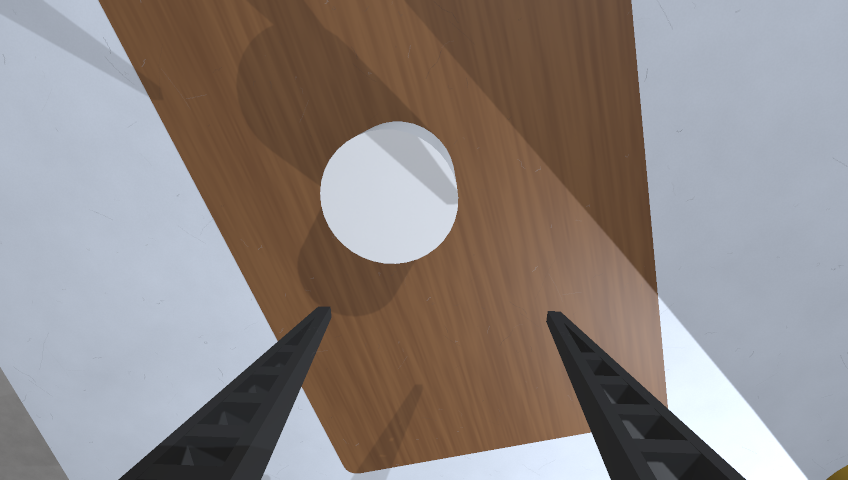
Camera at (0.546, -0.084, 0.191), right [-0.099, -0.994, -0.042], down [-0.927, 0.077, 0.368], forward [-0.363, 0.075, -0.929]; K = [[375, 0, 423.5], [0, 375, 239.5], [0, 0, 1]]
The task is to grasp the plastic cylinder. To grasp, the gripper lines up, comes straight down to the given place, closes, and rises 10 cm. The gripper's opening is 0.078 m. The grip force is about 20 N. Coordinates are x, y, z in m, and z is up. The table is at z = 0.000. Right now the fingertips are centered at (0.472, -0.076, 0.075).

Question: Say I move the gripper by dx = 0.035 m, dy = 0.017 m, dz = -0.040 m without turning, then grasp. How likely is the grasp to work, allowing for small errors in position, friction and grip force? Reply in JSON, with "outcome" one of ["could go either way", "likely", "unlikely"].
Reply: {"outcome": "likely"}

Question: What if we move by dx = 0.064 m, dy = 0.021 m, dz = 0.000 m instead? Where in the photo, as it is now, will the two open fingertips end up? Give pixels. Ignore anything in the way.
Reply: (225, 138) and (480, 139)

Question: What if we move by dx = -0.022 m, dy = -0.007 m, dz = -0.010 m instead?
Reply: (364, 343) and (556, 348)
